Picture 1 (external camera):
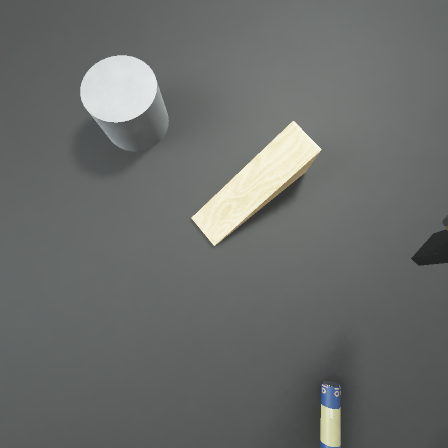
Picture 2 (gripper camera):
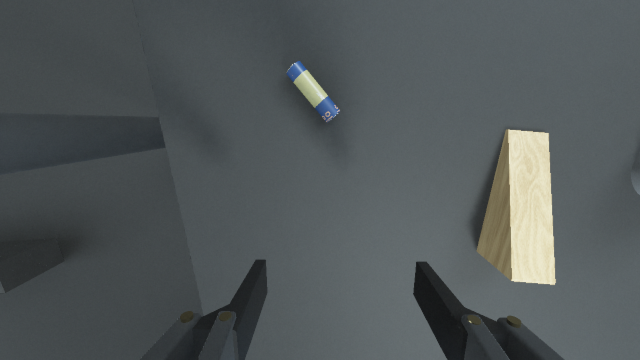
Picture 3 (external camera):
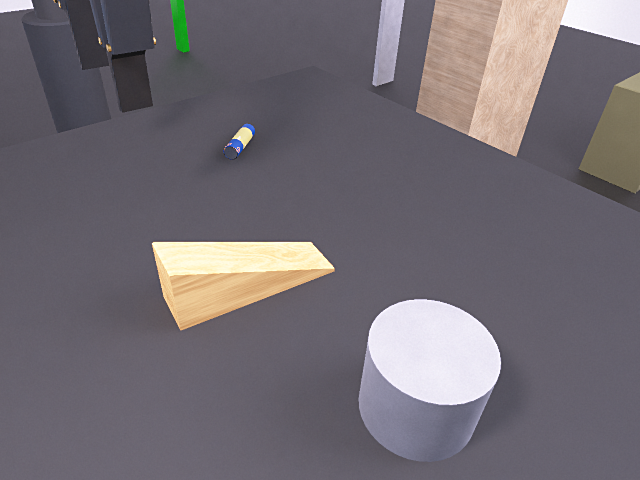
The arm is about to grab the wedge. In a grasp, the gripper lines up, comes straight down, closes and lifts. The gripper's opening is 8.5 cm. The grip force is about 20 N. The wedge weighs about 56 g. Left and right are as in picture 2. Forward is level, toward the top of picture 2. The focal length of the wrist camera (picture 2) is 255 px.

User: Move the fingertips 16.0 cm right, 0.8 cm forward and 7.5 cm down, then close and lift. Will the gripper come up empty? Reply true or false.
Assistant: false

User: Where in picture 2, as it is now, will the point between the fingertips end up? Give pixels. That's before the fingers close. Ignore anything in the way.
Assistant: (524, 218)

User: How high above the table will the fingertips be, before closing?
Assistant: 1.6 cm
